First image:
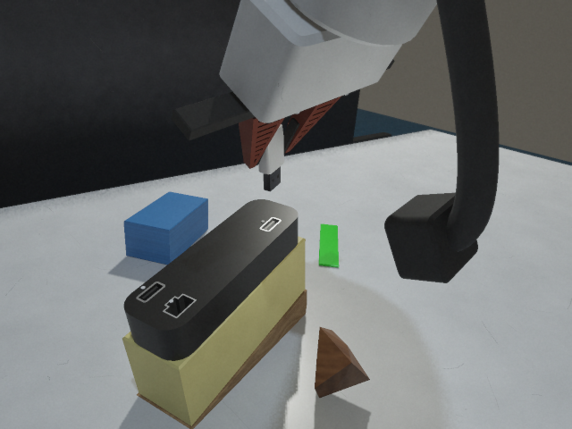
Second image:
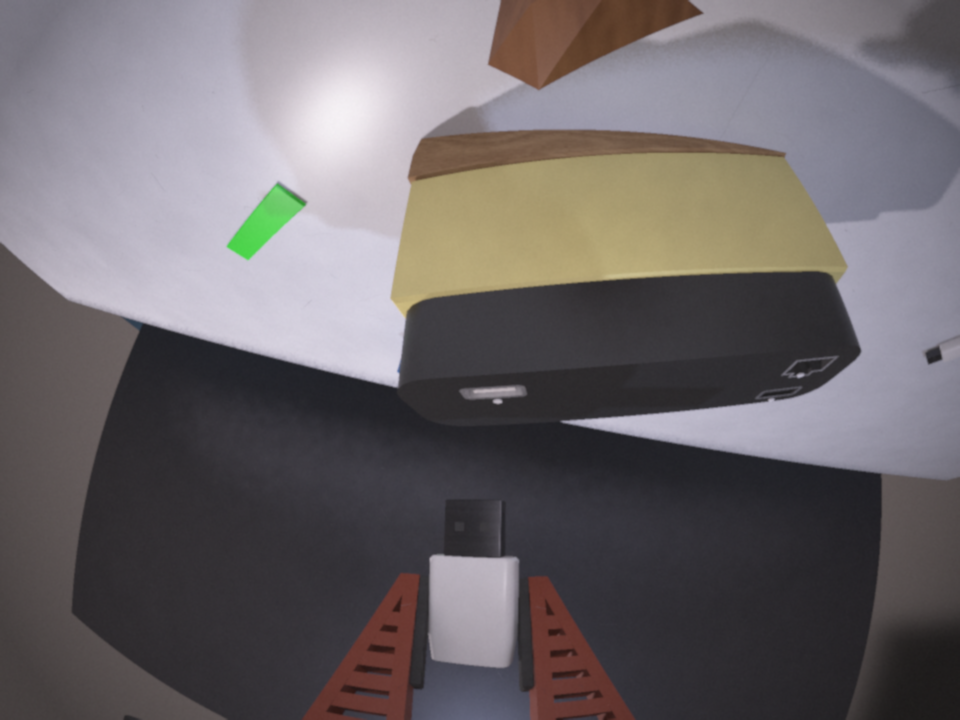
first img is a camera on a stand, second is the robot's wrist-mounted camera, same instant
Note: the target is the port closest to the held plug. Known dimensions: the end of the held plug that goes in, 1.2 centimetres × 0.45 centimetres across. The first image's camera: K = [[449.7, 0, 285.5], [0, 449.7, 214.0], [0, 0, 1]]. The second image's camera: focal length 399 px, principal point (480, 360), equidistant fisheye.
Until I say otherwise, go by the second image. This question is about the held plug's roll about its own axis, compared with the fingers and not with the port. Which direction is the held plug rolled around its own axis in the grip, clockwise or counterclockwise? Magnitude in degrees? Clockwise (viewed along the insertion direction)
counterclockwise, 16°

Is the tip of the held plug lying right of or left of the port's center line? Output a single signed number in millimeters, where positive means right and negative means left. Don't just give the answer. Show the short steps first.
Tip at (475, 500), port at (493, 392)
Gap along the axis ≈ 24.0 mm
Pushed straight in, it lands at (478, 393)
Its miss has a component of 15.4 px left
Scale that way ≈ 4.45 px/mm
Offset = 15.4 / 4.45 = 3.5 mm
Answer: -3.5

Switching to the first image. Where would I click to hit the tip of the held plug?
(272, 186)

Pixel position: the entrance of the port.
(270, 224)

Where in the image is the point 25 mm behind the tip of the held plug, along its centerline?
(270, 145)

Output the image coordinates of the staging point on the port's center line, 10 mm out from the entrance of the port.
(270, 210)

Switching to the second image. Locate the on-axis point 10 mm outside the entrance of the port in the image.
(493, 435)

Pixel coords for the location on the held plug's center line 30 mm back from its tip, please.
(472, 639)

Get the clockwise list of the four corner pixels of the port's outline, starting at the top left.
(463, 390), (520, 386), (523, 394), (468, 397)

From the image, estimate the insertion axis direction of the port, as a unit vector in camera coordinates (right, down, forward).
[0.02, -0.91, 0.42]

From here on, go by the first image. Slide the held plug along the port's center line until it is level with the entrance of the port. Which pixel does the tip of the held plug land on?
(273, 221)

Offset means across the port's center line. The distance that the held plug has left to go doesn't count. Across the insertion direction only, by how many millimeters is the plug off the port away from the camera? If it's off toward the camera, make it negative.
+3.0 mm

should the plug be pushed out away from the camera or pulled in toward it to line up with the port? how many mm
pulled in toward the camera, 3.0 mm
